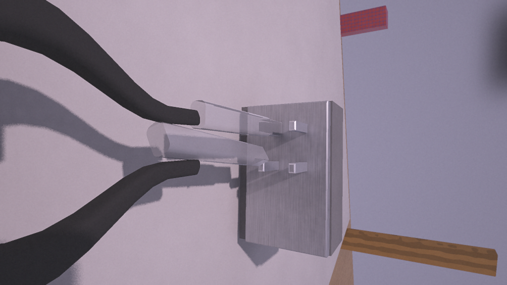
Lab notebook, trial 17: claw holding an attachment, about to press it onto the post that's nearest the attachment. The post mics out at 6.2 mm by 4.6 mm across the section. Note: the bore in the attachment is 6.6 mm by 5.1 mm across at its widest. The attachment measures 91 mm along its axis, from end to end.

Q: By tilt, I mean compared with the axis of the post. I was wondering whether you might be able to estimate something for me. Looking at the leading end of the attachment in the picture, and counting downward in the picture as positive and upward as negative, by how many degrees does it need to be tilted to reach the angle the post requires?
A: -5°
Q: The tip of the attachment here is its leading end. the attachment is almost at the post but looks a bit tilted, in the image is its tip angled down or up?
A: its tip is angled down.
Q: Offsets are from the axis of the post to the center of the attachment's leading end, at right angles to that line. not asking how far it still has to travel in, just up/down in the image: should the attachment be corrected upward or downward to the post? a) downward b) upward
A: a
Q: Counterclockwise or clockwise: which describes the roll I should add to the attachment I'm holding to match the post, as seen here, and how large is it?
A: Clockwise, 31°.
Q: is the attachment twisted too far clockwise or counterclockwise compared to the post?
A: counterclockwise
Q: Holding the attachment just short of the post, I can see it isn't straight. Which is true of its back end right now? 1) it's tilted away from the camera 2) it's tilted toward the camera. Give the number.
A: 2
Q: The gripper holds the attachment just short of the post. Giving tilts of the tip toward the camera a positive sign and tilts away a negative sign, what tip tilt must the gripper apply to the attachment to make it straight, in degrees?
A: +2°
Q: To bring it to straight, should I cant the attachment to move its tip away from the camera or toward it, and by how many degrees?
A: Tip toward the camera, 2°
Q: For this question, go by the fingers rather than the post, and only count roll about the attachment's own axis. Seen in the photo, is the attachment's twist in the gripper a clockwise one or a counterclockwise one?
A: It's a counterclockwise twist.
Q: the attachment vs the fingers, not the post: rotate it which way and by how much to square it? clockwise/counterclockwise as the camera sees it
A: clockwise, 31°
